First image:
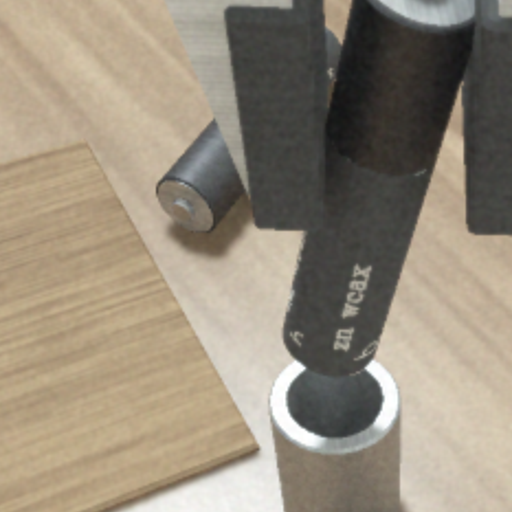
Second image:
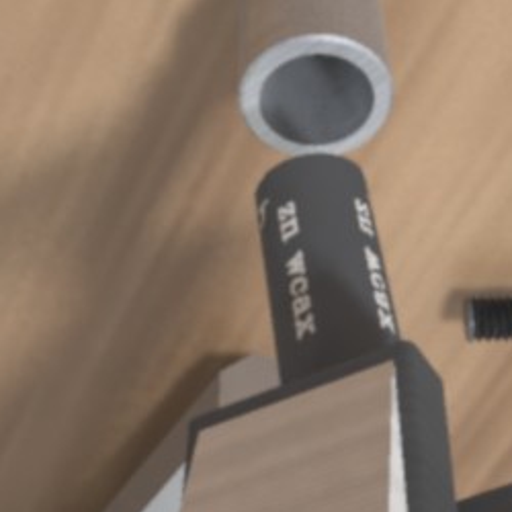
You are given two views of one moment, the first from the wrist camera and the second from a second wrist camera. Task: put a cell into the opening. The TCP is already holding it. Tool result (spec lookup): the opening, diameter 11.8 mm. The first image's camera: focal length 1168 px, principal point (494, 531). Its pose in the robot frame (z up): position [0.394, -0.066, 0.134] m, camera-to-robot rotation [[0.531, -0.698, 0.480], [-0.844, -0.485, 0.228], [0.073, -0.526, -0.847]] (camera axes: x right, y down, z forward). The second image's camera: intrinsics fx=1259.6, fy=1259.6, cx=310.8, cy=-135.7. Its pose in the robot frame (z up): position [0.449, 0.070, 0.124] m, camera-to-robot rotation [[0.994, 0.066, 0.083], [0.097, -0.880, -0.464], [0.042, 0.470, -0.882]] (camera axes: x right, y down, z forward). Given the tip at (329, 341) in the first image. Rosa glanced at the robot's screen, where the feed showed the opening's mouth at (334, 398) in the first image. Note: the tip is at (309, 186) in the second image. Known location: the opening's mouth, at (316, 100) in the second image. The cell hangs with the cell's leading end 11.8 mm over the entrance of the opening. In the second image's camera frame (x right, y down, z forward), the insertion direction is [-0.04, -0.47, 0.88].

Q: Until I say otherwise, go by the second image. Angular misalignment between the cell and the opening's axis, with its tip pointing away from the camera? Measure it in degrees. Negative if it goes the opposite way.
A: -11
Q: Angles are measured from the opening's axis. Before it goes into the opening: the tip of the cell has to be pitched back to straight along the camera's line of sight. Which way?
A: Away from the lens
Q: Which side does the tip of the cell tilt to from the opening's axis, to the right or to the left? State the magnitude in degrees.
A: 6° left
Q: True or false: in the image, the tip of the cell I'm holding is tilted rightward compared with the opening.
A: False
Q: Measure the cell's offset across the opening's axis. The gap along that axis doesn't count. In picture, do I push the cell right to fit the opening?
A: Yes
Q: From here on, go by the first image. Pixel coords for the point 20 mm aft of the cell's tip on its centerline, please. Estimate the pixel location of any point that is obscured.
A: (364, 207)
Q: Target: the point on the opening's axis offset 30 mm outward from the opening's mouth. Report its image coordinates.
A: (321, 207)
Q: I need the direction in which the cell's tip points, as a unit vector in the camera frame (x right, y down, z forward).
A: [-0.28, 0.52, 0.81]
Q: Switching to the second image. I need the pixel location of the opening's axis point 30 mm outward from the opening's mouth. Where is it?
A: (333, 337)
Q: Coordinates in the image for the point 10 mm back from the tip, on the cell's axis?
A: (326, 279)
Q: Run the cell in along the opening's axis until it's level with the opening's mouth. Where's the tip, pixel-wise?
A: (304, 105)
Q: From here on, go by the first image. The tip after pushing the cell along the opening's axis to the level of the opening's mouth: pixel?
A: (333, 407)
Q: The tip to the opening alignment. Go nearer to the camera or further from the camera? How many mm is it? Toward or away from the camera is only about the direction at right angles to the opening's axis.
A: 1.3 mm further
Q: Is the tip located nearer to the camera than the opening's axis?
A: yes
